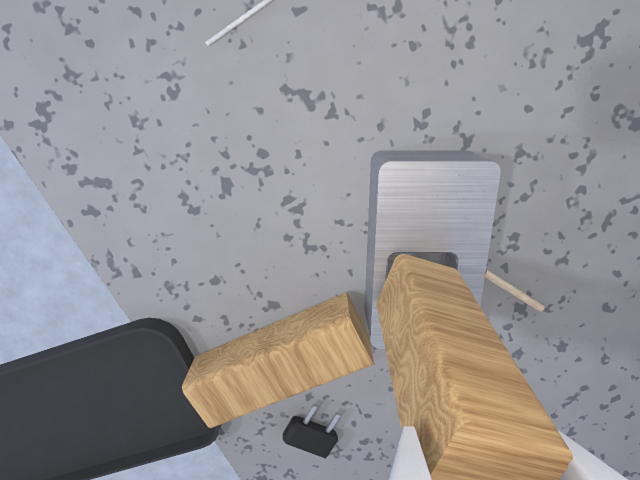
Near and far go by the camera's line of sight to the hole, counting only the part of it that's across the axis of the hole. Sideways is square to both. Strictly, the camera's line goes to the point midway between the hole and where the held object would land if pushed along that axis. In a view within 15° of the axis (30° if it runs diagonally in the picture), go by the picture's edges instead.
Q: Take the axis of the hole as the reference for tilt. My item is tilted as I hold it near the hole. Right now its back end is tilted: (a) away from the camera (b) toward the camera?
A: a
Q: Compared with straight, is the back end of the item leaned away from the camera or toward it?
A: Away from the camera
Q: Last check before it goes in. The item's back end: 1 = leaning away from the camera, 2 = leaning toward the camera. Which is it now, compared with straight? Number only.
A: 1
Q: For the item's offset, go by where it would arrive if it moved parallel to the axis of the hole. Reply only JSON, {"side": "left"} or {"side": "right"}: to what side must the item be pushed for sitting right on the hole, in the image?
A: {"side": "right"}
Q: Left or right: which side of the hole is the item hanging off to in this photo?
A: left
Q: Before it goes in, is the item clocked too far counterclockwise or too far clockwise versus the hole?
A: clockwise
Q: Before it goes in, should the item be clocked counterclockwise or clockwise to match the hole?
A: counterclockwise
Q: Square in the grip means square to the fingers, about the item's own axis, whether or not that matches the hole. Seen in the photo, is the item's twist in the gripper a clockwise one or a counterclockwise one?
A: It's a clockwise twist.
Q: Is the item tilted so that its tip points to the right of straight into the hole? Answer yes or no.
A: yes
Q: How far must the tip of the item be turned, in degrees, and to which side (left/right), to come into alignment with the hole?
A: 2 degrees, left
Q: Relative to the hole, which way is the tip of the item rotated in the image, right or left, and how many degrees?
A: Right, 2 degrees
